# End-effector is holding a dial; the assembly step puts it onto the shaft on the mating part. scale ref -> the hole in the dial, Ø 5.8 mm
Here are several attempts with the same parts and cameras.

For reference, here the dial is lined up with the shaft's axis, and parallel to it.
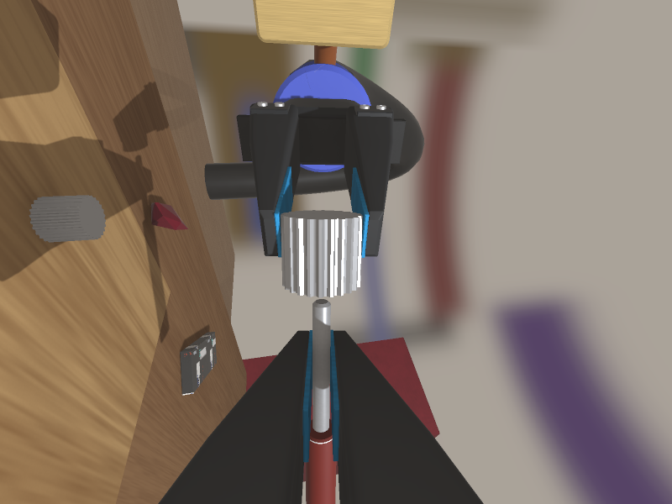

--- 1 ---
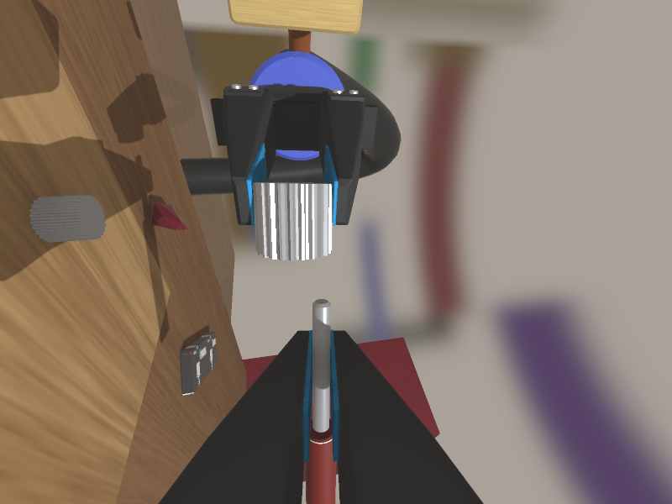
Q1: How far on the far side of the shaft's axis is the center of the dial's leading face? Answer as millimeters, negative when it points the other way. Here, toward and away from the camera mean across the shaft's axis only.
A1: 6.1
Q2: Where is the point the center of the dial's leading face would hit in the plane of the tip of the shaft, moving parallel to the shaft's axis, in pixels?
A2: [295, 294]
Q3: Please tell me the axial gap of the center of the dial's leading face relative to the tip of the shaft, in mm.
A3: 14.1

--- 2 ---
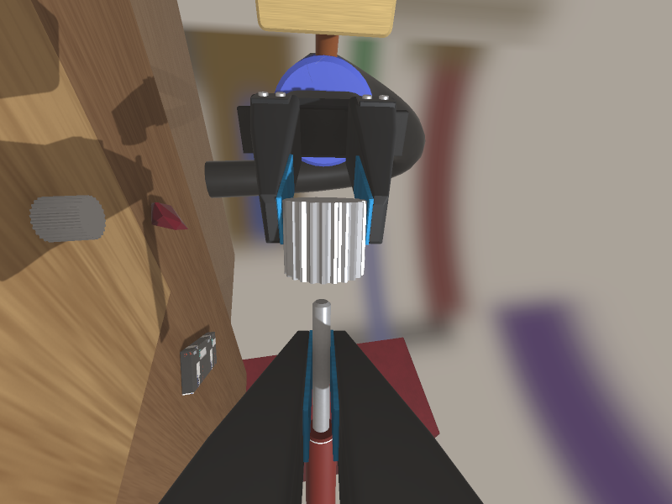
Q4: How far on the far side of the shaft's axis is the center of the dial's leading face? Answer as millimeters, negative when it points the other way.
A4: -1.3
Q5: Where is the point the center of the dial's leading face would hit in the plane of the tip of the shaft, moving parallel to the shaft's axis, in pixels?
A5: [324, 303]
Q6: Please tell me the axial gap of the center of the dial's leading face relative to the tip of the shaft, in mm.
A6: 10.0

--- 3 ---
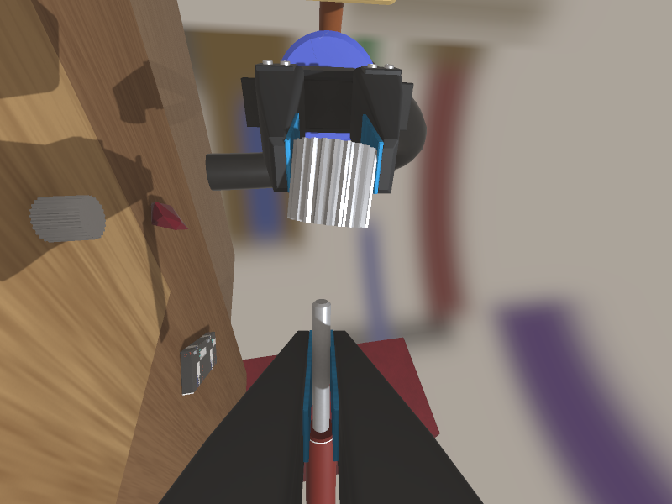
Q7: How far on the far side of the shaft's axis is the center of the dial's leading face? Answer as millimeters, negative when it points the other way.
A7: 0.2
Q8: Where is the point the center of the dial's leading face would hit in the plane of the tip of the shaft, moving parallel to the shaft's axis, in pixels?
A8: [327, 301]
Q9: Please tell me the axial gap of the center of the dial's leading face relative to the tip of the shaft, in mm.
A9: 23.9

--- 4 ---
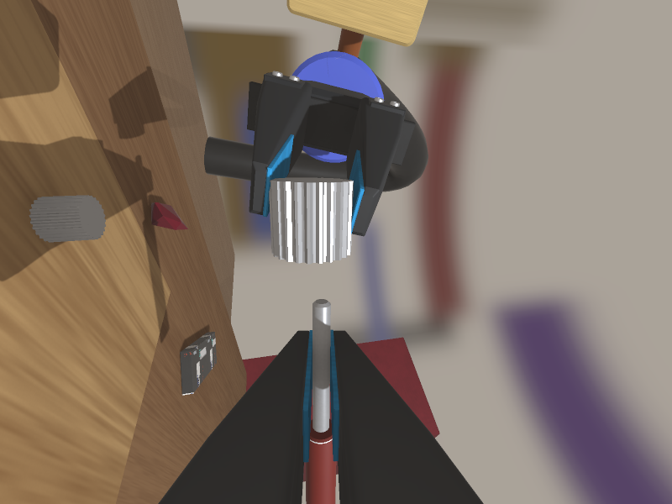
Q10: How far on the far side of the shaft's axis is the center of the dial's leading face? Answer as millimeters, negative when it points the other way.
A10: 1.2
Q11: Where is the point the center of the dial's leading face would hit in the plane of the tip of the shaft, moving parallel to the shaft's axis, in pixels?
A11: [312, 299]
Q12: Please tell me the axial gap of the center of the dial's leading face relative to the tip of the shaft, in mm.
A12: 15.2

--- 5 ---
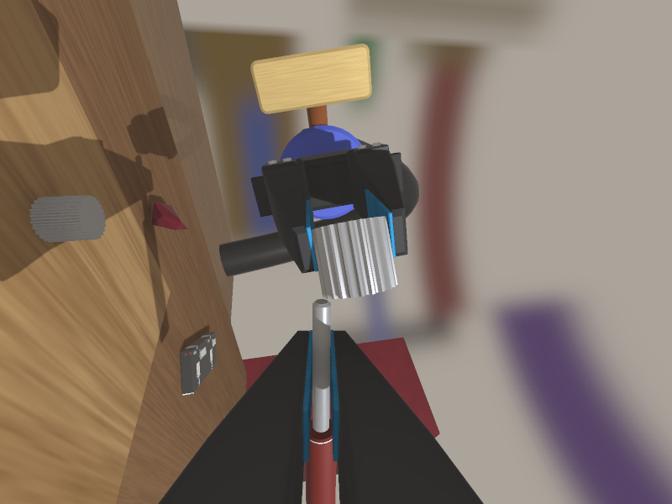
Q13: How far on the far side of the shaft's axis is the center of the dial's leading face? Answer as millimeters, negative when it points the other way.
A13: 1.8
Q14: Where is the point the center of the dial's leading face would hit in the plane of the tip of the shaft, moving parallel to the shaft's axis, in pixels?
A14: [359, 299]
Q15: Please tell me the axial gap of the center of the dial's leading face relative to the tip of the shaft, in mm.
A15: 3.3

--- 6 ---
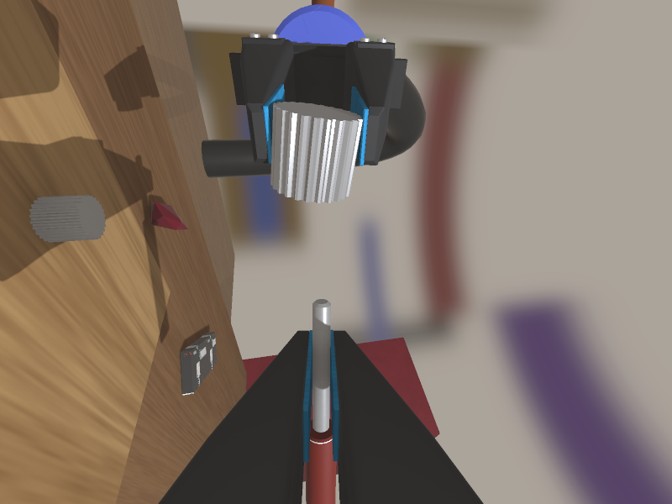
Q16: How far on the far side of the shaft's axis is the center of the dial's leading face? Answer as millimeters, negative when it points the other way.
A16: 5.0
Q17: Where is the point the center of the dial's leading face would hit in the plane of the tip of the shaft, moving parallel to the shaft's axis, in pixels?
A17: [311, 295]
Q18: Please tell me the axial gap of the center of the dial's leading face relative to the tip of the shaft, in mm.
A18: 33.3
